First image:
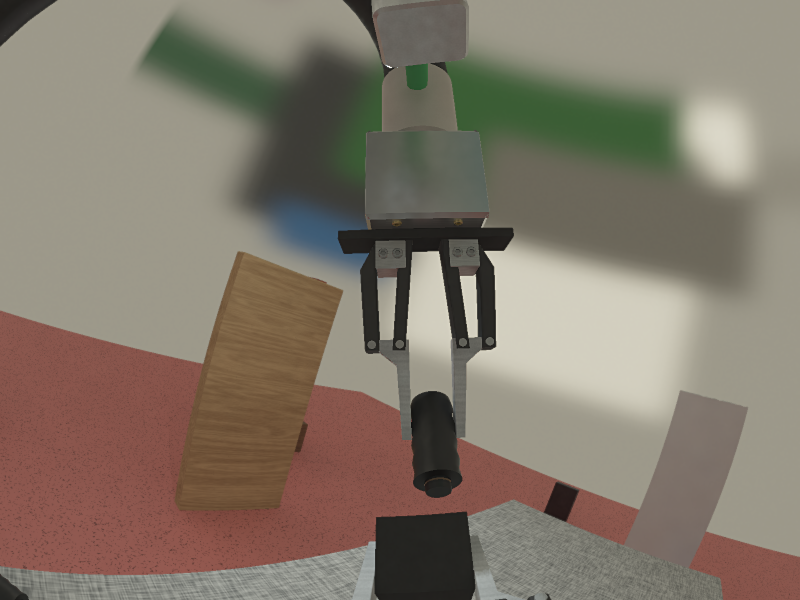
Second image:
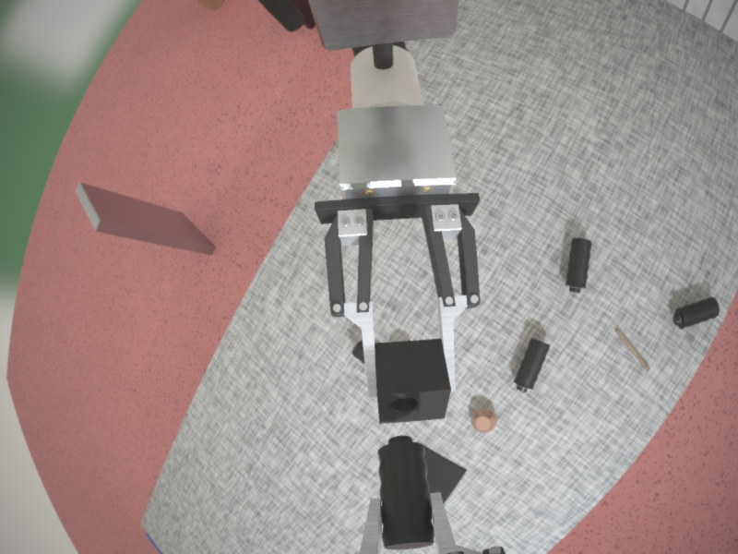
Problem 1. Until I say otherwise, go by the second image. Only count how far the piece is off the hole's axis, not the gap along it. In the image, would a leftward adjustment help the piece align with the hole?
No
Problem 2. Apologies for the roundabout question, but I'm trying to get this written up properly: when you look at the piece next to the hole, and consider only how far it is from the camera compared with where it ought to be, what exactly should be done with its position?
Move it closer to the camera
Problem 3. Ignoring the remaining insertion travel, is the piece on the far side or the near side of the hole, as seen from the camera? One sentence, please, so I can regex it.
It is on the far side.
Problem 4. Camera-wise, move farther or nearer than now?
Nearer
